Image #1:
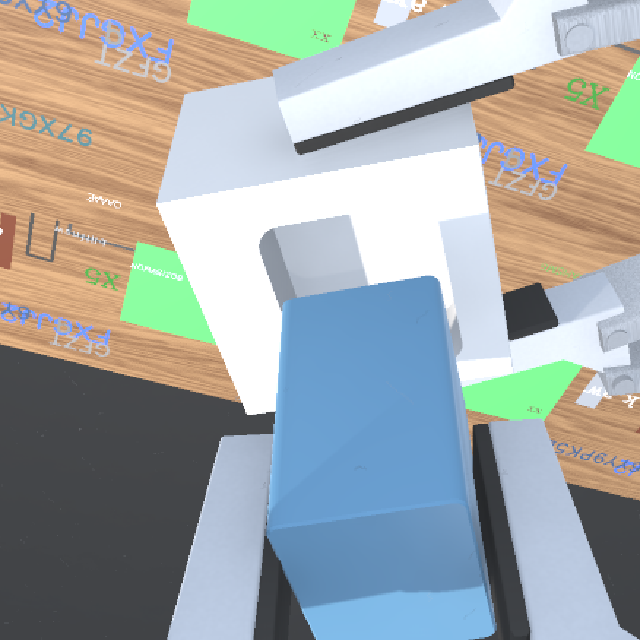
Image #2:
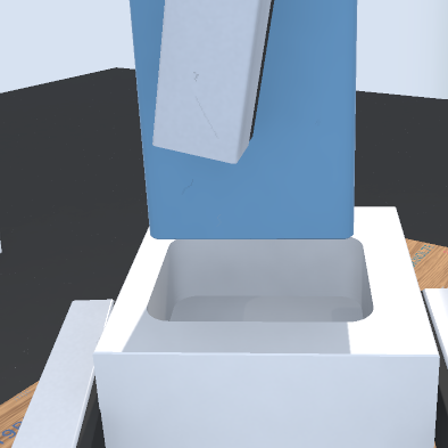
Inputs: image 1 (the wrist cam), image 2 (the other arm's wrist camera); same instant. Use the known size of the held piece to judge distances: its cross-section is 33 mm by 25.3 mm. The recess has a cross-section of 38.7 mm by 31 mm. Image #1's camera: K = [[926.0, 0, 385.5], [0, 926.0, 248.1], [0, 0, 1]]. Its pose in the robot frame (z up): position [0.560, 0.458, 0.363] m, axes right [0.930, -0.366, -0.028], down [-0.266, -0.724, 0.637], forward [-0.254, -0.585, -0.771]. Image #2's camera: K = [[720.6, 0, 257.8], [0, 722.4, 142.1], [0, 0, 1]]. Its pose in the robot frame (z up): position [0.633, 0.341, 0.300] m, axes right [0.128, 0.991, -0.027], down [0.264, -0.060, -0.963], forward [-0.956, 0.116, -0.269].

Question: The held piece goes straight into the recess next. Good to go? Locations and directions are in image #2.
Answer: Yes. It's lined up and straight, so guide it straight in.

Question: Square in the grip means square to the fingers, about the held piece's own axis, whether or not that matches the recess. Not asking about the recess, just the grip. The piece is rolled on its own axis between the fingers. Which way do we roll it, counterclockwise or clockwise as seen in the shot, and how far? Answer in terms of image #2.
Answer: Clockwise, 9°

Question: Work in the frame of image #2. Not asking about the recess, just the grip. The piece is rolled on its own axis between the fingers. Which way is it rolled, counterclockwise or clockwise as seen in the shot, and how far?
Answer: Counterclockwise, 9°
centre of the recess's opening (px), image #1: [365, 299]
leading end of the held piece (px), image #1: [378, 358]
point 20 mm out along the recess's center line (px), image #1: [368, 381]
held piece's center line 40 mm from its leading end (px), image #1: [388, 572]
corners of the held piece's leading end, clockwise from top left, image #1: [280, 299], [438, 272], [466, 410], [327, 432]
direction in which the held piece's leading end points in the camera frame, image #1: [-0.04, -0.63, 0.78]
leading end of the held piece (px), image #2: [255, 207]
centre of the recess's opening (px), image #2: [262, 273]
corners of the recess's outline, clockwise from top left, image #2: [172, 235], [361, 235], [376, 322], [141, 321]
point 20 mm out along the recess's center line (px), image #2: [259, 173]
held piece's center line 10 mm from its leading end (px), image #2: [253, 153]
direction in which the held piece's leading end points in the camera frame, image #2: [0.03, 0.94, 0.33]
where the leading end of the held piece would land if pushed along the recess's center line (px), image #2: [257, 278]
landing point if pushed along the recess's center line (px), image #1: [376, 301]

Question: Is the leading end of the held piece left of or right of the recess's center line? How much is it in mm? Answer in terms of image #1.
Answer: right, 1.9 mm

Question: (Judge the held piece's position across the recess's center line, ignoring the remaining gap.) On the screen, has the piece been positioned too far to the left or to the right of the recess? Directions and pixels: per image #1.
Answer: It has been positioned too far to the right.
